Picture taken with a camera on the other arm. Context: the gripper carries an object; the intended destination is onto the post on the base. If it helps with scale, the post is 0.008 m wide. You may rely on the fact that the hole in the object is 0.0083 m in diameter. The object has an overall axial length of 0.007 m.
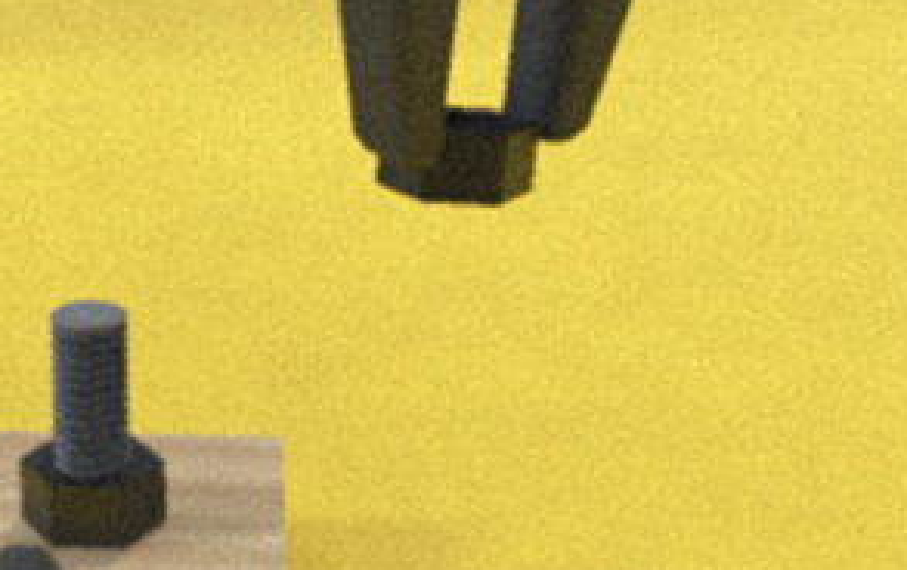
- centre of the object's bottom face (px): x=453, y=189
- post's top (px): x=88, y=312
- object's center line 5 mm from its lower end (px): x=457, y=138
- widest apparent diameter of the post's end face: 78 px
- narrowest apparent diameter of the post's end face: 27 px
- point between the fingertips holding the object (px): x=470, y=144
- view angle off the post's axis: 70°
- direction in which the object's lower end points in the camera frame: [-0.02, 0.96, 0.26]
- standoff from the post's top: 11.8 mm
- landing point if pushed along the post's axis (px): x=449, y=306
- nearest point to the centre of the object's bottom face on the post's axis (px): x=86, y=197
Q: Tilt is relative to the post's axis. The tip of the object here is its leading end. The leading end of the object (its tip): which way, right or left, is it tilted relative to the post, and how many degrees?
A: Left, 3°
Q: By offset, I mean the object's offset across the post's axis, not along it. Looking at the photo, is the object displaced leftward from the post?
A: No
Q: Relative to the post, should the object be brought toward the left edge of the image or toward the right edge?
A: It should be brought toward the left edge.
